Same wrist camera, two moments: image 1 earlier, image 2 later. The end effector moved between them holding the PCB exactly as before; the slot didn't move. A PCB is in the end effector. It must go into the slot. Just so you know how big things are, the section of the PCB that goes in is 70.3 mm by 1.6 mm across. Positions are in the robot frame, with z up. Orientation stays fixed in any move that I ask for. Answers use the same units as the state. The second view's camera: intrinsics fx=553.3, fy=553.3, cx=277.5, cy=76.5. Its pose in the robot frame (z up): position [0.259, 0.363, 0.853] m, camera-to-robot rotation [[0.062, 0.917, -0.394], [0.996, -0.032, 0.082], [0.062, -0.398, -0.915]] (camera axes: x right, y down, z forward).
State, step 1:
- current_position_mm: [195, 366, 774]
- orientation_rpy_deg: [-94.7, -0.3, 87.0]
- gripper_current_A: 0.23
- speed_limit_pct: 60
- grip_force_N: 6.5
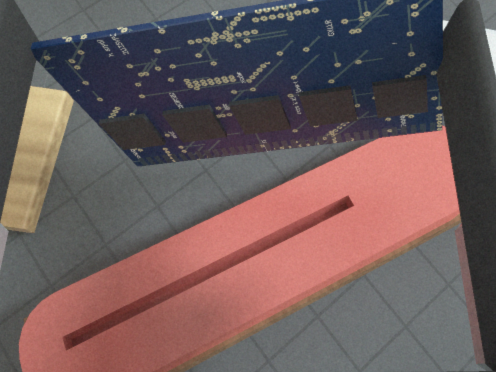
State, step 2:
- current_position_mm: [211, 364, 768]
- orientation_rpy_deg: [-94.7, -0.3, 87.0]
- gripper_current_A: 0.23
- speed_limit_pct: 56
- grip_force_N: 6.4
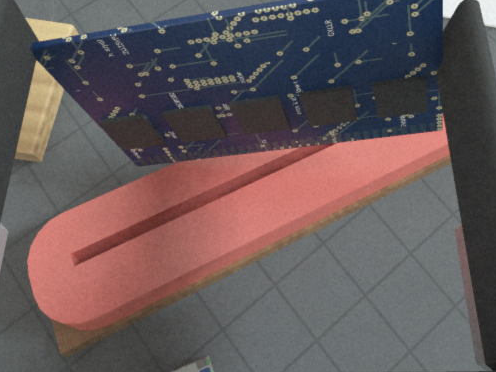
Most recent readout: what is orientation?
[-94.7, -0.3, 87.0]
